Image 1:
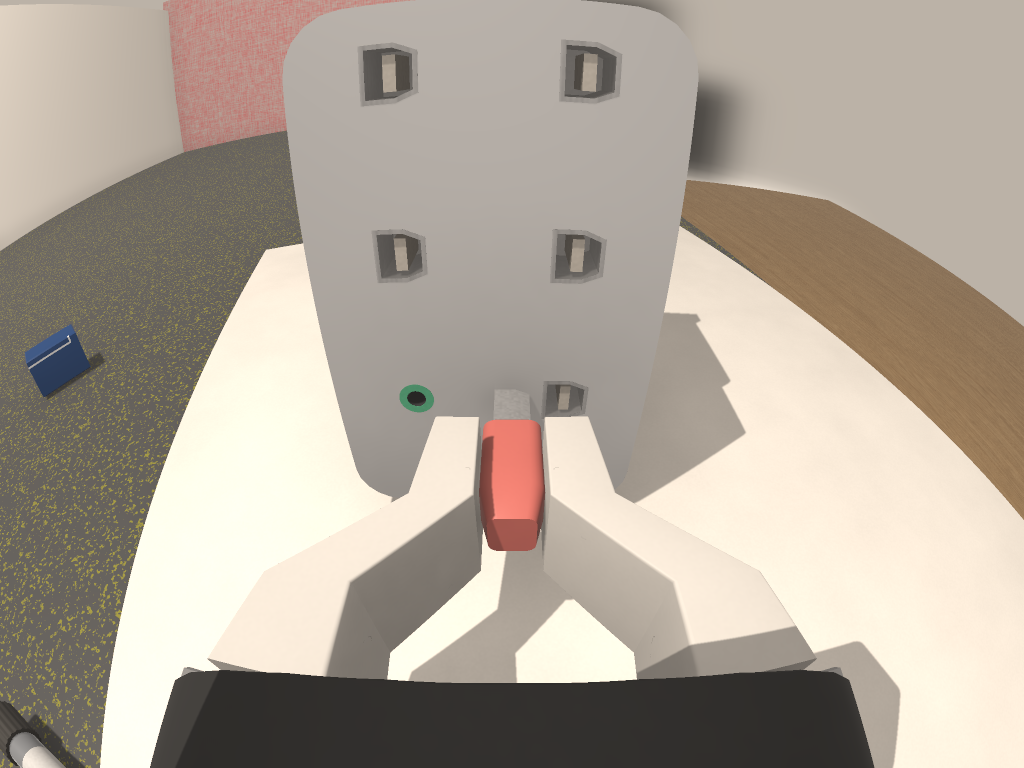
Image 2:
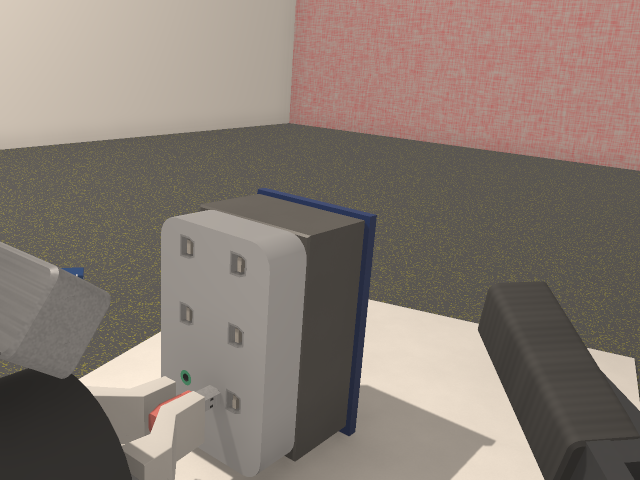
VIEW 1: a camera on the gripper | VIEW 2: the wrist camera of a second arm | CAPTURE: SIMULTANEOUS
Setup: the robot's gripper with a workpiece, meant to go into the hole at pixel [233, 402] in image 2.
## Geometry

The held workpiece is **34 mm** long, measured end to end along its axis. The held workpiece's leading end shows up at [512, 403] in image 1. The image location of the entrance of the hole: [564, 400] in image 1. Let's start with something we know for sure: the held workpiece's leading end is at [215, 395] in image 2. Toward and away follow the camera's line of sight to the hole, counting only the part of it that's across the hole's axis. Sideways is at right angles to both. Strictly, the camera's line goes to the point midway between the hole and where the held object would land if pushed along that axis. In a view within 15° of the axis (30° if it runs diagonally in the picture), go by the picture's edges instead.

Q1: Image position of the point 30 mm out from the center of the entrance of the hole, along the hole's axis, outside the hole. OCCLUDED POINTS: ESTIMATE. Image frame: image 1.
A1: [578, 510]
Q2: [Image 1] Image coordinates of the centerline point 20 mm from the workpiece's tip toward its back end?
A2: [512, 472]
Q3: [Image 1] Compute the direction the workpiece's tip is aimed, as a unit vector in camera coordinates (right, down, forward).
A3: [0.00, -0.60, 0.80]
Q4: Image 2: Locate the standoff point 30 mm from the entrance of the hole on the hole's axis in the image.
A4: [180, 430]
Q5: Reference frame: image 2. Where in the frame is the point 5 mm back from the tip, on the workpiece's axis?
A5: [207, 399]
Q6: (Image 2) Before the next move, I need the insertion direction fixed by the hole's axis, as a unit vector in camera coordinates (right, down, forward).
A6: [0.61, -0.18, 0.77]
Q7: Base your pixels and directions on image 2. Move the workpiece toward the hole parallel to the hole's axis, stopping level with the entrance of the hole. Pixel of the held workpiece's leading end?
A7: [215, 395]
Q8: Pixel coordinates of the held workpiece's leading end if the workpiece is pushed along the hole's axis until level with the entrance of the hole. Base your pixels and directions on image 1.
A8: [512, 403]
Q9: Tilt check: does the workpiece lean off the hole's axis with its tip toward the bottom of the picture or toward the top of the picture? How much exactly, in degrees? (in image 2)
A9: 0 degrees
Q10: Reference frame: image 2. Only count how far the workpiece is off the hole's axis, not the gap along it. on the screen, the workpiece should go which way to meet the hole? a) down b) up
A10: a
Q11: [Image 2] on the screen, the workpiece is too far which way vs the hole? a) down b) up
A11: b
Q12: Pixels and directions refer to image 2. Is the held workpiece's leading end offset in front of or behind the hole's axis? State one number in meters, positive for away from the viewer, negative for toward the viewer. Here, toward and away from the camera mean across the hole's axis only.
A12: 0.0092
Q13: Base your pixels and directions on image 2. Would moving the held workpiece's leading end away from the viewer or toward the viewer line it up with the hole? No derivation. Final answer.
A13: toward
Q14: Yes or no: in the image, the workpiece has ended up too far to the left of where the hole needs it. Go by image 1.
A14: Yes
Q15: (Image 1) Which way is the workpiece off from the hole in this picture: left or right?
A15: left
